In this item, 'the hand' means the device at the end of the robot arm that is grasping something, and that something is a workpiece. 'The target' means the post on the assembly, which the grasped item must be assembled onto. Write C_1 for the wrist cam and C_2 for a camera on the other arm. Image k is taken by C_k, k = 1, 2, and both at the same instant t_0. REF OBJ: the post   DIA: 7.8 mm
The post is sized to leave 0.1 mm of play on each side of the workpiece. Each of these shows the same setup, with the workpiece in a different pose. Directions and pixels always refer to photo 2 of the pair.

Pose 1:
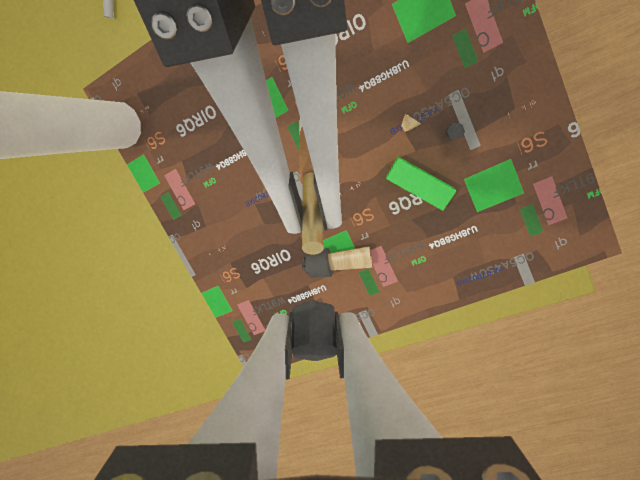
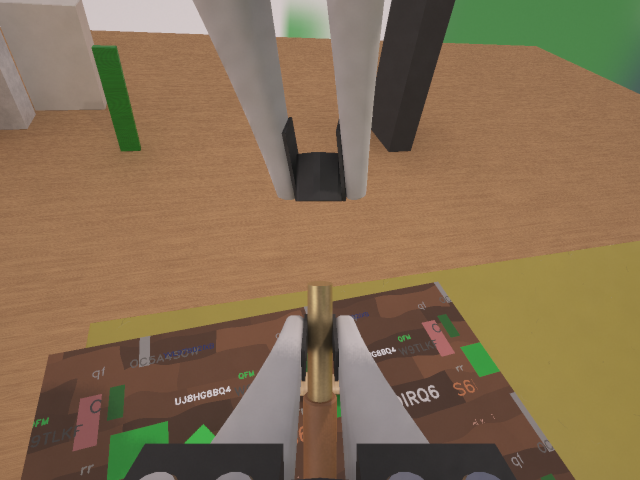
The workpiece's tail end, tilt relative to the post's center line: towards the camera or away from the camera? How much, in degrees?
0 degrees

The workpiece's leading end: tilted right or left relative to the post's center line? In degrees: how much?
0 degrees
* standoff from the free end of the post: 25.0 mm

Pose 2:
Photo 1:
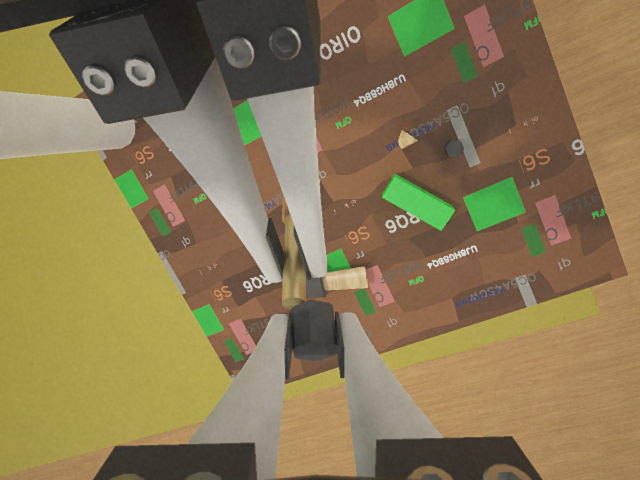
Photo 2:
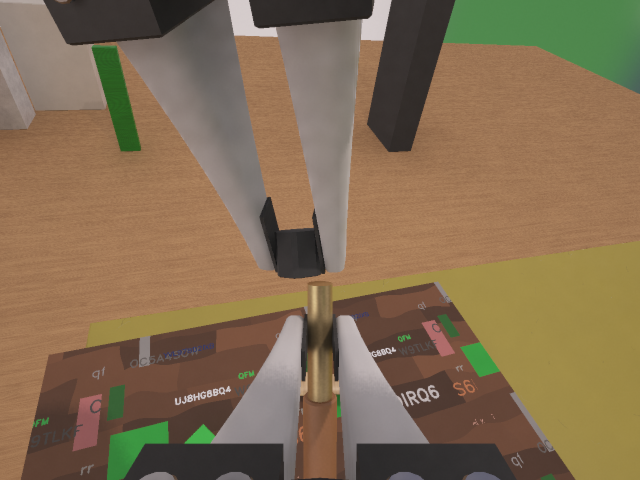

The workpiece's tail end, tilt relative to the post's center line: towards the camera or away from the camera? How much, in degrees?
0 degrees

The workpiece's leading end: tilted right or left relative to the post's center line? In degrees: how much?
4 degrees right
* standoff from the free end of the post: 2.7 mm
